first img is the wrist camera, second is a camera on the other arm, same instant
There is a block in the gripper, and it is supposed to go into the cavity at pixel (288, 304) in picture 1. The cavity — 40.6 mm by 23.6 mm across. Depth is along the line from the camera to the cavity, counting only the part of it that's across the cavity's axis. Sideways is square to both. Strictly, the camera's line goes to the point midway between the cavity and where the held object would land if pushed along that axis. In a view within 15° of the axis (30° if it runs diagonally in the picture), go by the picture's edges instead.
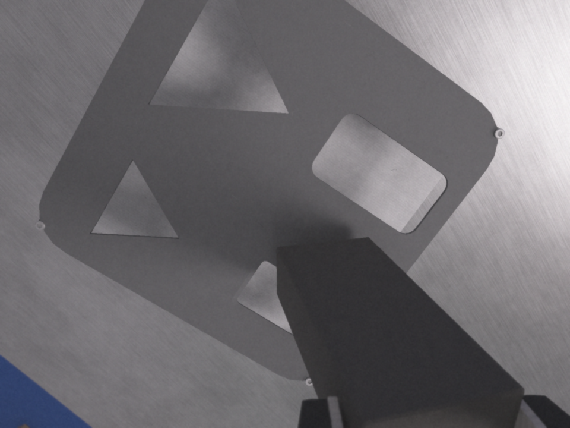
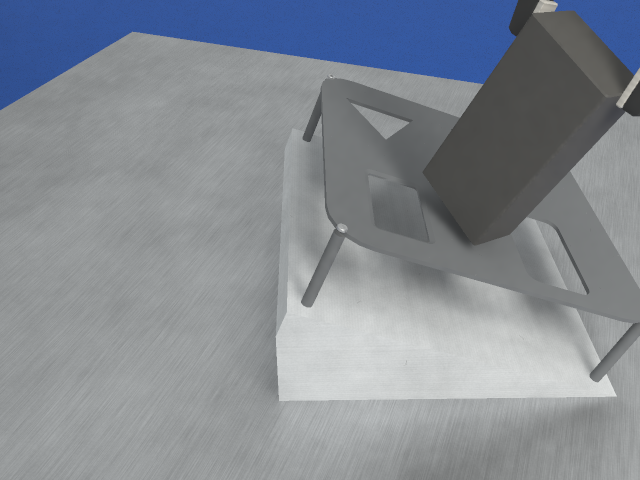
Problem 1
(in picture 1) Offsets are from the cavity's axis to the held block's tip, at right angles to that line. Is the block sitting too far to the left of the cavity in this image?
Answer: No
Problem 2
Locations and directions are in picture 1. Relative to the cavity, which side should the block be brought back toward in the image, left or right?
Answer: Left
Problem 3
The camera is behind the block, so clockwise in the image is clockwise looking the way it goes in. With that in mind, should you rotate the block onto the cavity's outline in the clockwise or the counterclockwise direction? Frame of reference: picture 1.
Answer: Rotate it in the clockwise direction.
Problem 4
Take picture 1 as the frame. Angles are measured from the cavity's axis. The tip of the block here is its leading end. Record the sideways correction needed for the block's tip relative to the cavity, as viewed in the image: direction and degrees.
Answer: Right, 11°
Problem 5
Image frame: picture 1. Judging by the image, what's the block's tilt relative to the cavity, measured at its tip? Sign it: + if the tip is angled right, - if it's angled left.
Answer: -11°
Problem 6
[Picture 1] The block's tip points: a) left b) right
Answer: a
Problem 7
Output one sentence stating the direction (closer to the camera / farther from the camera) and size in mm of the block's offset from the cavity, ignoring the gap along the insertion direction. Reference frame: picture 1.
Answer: The block is 20 mm closer to the camera.
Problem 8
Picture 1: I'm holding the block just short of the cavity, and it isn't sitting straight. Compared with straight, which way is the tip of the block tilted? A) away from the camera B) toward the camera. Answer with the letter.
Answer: B
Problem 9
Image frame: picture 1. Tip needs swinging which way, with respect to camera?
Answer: Away from the camera.
